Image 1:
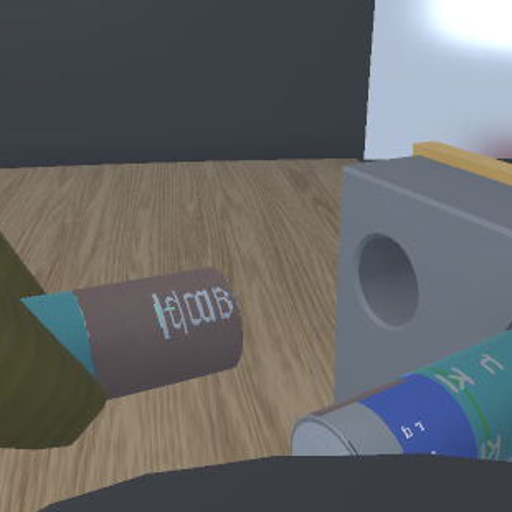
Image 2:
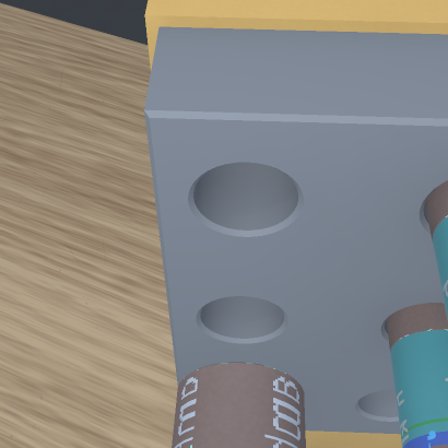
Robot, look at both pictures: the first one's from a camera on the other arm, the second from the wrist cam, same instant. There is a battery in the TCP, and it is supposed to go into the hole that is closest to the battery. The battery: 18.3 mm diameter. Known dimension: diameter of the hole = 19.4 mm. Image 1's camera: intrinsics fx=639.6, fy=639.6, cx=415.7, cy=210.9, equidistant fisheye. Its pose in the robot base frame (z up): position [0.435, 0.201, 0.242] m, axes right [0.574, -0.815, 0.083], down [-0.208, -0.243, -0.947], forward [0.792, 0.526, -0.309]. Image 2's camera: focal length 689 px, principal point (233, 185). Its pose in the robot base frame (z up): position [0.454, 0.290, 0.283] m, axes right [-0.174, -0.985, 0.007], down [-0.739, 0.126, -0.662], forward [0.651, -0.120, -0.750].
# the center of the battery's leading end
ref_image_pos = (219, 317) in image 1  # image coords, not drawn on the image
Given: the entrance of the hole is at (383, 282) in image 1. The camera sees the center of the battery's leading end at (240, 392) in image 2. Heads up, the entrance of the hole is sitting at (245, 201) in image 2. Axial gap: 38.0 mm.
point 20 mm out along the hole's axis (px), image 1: (304, 305)
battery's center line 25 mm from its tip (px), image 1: (83, 346)
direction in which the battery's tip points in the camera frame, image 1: [0.73, -0.11, 0.68]
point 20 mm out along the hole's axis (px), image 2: (242, 294)
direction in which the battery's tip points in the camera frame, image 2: [0.04, -0.72, 0.69]
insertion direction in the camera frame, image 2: [0.03, -0.75, 0.66]
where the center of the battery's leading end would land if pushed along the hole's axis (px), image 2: (246, 193)
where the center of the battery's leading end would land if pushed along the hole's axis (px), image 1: (384, 272)
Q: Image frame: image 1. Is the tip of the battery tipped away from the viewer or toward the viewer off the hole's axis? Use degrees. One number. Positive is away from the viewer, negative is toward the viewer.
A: 1
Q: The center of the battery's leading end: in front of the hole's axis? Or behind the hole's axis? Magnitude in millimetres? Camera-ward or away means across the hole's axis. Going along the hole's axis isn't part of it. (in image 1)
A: in front, 1.3 mm
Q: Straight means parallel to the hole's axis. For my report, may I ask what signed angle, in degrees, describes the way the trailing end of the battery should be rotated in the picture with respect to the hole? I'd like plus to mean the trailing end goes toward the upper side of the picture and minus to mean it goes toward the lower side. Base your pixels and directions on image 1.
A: -2°
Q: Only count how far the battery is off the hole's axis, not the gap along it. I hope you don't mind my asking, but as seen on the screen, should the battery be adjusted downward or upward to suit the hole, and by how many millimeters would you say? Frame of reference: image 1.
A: Downward, 1.9 mm
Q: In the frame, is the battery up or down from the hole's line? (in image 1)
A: It's up from the line in the frame.
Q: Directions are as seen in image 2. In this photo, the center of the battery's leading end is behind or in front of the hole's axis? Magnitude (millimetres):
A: in front, 2.3 mm
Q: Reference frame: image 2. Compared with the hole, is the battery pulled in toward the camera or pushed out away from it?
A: Pulled in
